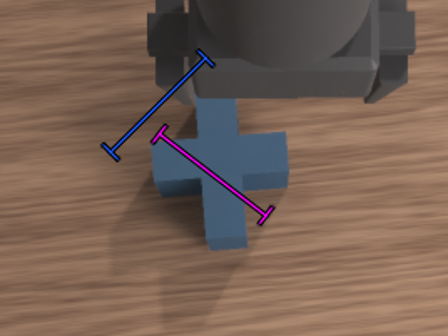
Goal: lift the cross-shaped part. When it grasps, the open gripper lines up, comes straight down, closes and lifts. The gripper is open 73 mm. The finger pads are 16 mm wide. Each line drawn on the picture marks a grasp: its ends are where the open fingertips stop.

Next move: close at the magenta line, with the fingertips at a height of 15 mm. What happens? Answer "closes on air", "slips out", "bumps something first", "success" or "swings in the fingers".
success
